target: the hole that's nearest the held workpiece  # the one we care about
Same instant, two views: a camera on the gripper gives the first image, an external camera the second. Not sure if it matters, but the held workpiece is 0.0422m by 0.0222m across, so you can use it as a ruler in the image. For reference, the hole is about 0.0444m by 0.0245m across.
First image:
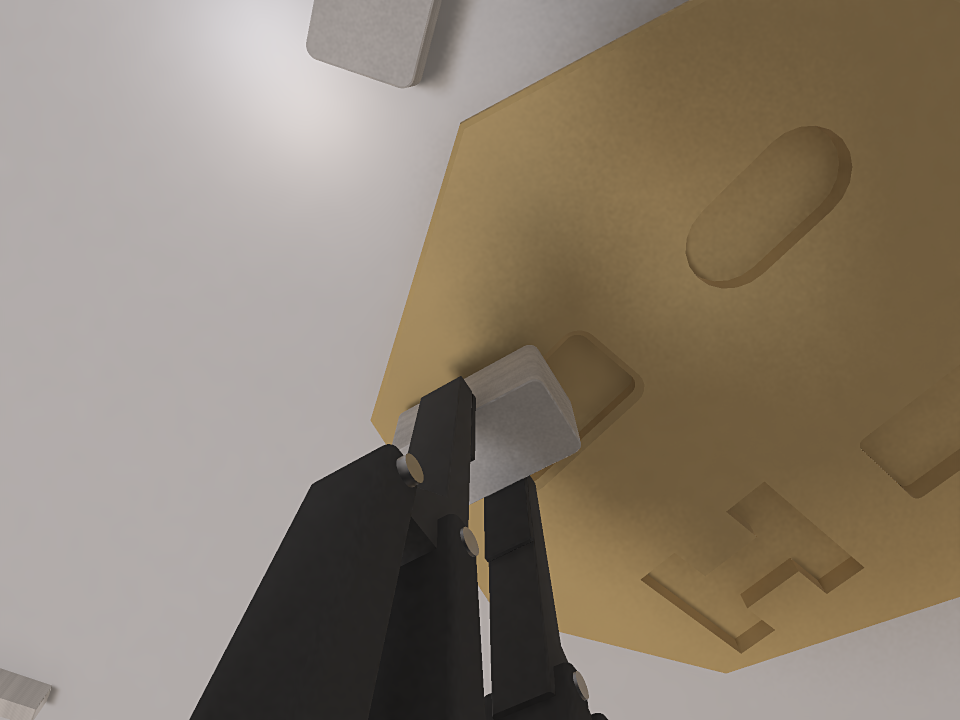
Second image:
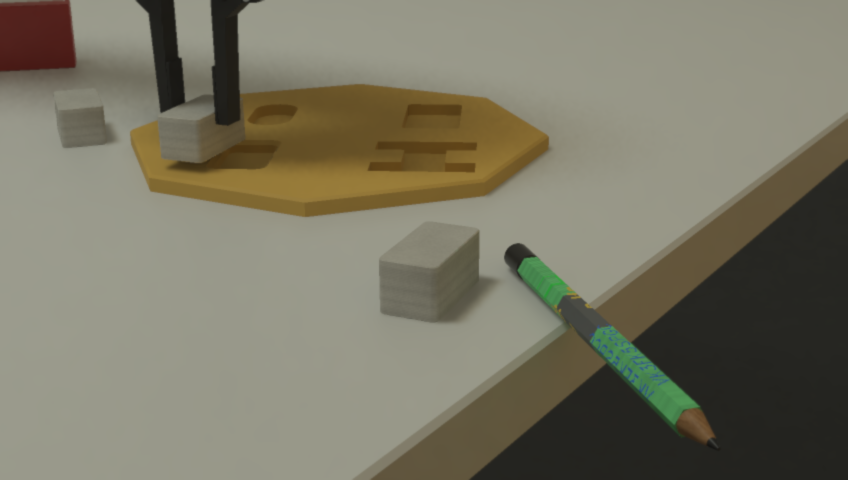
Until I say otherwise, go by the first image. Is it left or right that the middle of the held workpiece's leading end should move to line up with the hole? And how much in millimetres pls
Right, 18.2 mm
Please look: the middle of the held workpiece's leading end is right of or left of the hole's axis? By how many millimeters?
Left, 18.2 mm
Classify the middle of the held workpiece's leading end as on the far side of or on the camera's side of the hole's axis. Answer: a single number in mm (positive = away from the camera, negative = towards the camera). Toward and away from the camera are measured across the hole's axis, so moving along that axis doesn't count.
-6.5
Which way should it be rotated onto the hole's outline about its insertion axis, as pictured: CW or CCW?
CCW
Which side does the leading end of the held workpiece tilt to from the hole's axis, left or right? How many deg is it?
Right, 1 degree
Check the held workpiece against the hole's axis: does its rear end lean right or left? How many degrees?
Left, 1 degree
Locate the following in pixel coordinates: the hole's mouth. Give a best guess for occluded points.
(552, 416)
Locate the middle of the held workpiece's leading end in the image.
(484, 411)
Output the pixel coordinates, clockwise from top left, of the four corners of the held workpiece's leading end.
(394, 416), (533, 340), (574, 407), (440, 475)
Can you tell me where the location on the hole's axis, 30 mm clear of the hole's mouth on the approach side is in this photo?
(565, 479)
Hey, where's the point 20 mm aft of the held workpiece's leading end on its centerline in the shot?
(483, 452)
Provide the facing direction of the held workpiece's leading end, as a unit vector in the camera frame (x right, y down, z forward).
[0.01, -0.41, 0.91]
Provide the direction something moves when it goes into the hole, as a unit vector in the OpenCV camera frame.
[0.00, -0.41, 0.91]
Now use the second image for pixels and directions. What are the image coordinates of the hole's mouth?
(245, 153)
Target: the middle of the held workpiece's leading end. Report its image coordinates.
(204, 148)
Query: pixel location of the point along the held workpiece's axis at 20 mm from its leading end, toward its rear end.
(201, 107)
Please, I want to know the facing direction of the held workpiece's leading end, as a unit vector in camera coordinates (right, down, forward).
[0.01, 0.93, 0.36]
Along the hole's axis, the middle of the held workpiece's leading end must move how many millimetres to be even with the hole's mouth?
5.1 mm
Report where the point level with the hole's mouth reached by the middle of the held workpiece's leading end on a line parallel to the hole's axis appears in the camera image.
(205, 159)
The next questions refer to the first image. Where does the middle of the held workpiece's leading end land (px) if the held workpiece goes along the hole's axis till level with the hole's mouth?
(484, 402)
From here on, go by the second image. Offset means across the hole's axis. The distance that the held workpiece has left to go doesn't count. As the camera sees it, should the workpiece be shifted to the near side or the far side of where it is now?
the far side
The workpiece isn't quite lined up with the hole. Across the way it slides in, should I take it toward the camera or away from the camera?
away
